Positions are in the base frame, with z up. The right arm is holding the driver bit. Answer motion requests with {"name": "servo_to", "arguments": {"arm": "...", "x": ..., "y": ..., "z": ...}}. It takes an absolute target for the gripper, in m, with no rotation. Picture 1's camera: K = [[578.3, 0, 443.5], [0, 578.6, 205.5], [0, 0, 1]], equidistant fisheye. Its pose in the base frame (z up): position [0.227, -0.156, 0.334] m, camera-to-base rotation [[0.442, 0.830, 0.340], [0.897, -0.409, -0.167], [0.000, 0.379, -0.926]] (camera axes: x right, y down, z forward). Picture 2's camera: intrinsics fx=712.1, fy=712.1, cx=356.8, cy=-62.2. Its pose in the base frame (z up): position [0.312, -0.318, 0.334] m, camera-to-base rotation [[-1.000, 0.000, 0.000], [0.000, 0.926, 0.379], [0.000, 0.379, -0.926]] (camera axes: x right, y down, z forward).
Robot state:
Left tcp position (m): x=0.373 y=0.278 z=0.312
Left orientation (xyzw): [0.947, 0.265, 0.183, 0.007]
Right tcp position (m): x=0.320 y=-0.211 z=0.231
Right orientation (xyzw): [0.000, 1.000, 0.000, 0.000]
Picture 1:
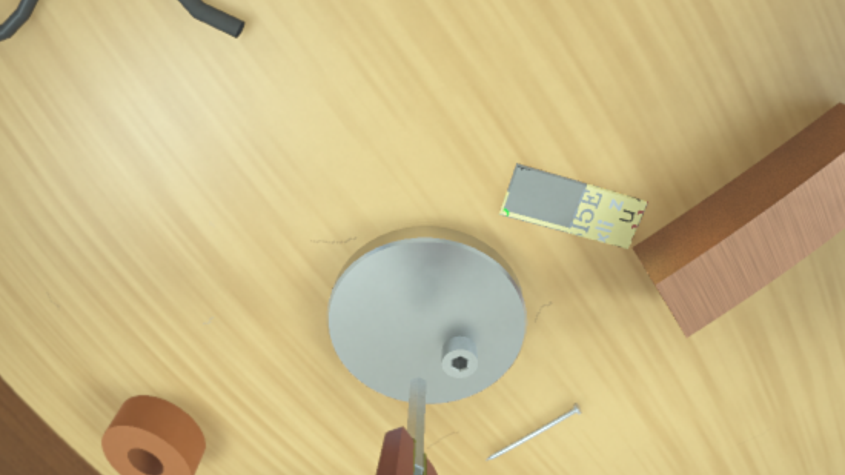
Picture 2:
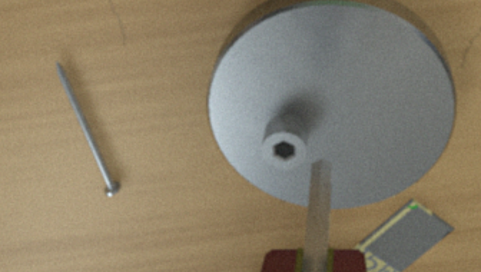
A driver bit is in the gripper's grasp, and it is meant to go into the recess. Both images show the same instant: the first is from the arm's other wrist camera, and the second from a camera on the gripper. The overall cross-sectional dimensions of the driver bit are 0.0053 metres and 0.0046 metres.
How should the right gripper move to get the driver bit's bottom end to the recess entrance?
{"name": "servo_to", "arguments": {"arm": "right", "x": 0.330, "y": -0.202, "z": 0.215}}
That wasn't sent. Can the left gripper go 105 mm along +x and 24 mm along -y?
{"name": "servo_to", "arguments": {"arm": "left", "x": 0.478, "y": 0.254, "z": 0.312}}
